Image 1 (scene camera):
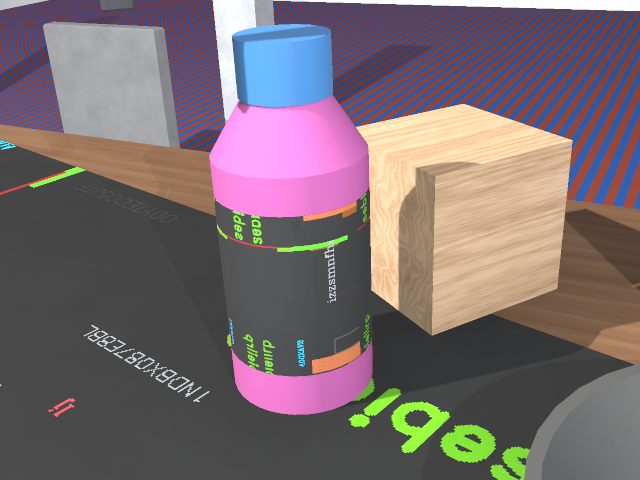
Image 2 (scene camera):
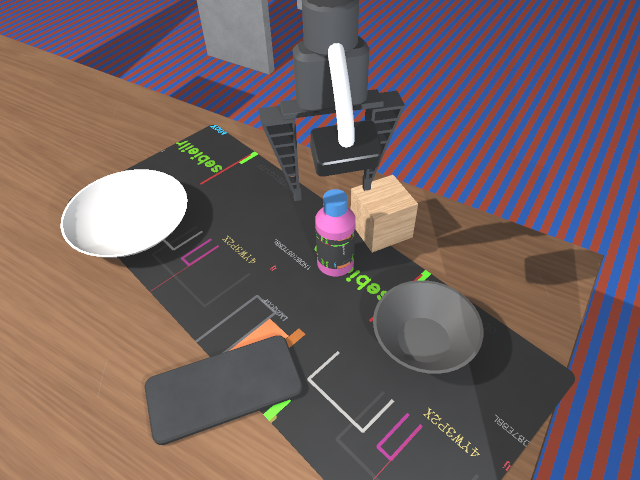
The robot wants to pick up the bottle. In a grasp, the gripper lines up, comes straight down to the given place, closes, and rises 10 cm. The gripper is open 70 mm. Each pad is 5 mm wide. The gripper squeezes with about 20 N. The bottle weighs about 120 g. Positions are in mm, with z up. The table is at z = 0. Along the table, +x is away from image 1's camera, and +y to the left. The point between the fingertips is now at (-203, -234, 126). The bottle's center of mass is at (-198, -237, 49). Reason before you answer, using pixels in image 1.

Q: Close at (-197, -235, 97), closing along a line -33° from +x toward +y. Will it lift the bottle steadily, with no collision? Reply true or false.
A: Open fingertips: (201, 128) and (342, 69)
Their height above the table: 97 mm
Way in: clear.
The fingers overlap it by 18 mm from their tips.
Width at the pads: 27 mm
Once gripped, the pads press on it head-on.
Weight: about 120 g
Center of mass: (295, 242), 2 mm horizontally from the middle of where it's gripped
The pads can hold that.
Answer: true
